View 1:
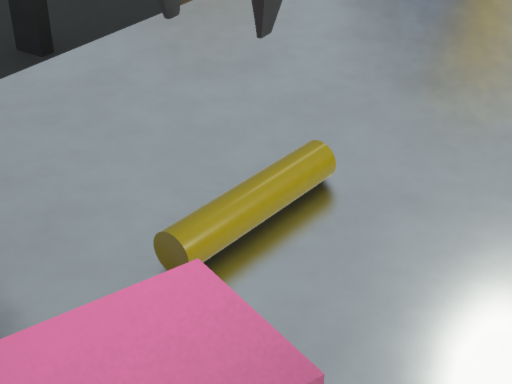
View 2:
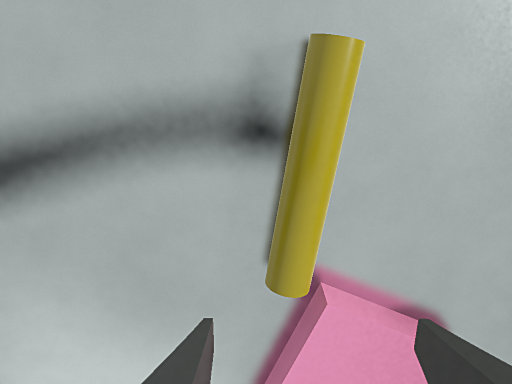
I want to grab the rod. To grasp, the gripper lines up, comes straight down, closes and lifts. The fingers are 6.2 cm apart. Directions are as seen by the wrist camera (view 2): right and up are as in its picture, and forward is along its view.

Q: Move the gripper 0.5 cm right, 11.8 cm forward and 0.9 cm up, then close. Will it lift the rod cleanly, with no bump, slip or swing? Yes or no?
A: No

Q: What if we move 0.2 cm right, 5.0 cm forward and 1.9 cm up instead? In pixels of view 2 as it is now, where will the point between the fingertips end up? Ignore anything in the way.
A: (301, 247)

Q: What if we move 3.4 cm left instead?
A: (202, 333)

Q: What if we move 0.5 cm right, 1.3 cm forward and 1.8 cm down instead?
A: (324, 372)

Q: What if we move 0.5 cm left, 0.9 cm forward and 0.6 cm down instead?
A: (295, 339)
